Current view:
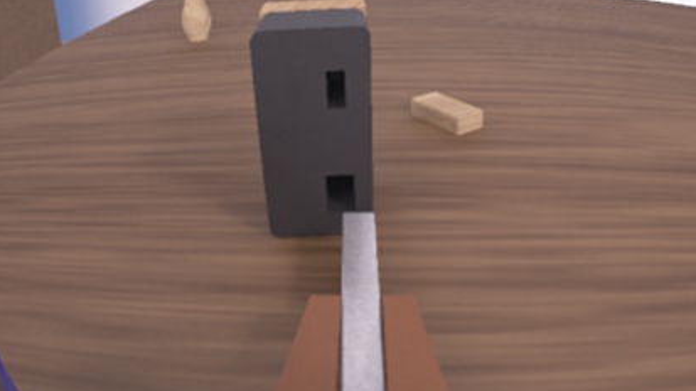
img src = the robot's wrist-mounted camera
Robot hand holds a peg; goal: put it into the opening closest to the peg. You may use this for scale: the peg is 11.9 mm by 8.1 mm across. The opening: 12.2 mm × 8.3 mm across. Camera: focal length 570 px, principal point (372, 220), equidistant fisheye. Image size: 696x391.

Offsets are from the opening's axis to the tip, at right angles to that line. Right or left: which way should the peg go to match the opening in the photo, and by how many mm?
Left, 4.3 mm

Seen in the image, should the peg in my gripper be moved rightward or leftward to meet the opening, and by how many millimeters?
Leftward, 4.3 mm

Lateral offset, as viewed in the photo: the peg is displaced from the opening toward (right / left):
Right

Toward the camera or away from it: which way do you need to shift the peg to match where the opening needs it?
Toward

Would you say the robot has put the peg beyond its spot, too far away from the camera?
Yes

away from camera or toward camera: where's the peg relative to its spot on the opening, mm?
away from camera, 4.4 mm

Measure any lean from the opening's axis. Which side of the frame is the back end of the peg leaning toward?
Left
